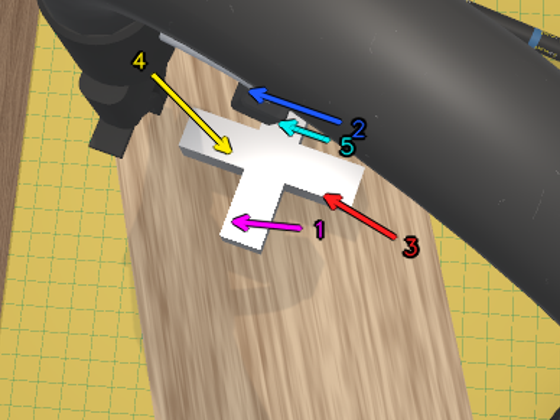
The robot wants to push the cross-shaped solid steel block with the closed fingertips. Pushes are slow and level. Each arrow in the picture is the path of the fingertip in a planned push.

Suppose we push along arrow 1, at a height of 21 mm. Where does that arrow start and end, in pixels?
From [299, 228] to [235, 221]

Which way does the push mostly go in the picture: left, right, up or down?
left

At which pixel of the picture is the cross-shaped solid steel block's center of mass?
[271, 161]

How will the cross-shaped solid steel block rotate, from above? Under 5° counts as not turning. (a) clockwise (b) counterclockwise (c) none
a
